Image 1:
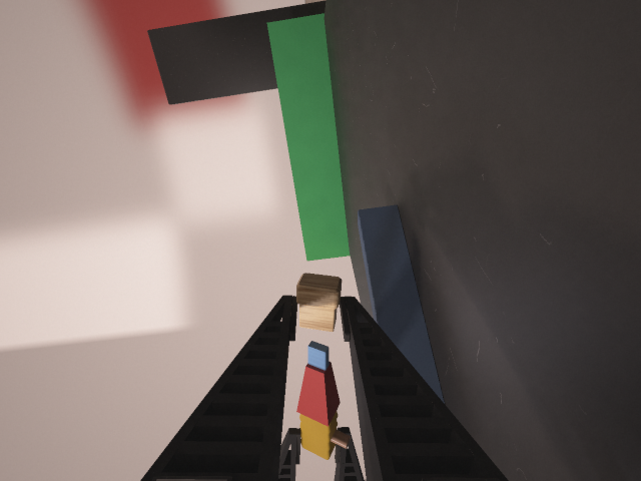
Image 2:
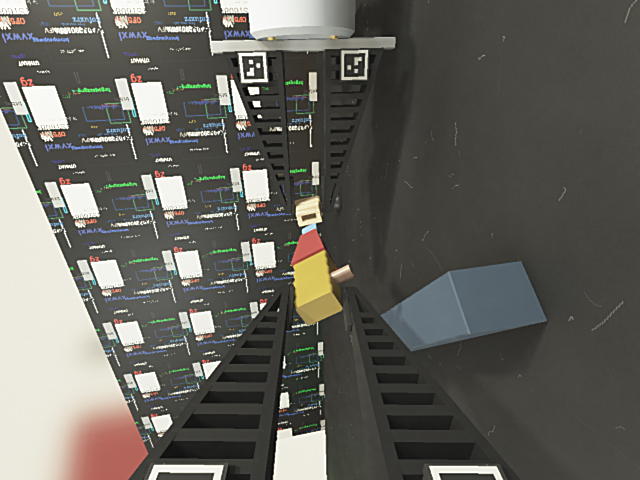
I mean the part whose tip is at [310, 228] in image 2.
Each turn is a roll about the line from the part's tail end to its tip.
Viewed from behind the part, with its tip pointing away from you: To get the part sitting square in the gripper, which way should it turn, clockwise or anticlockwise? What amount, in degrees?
Clockwise, 30.0 degrees
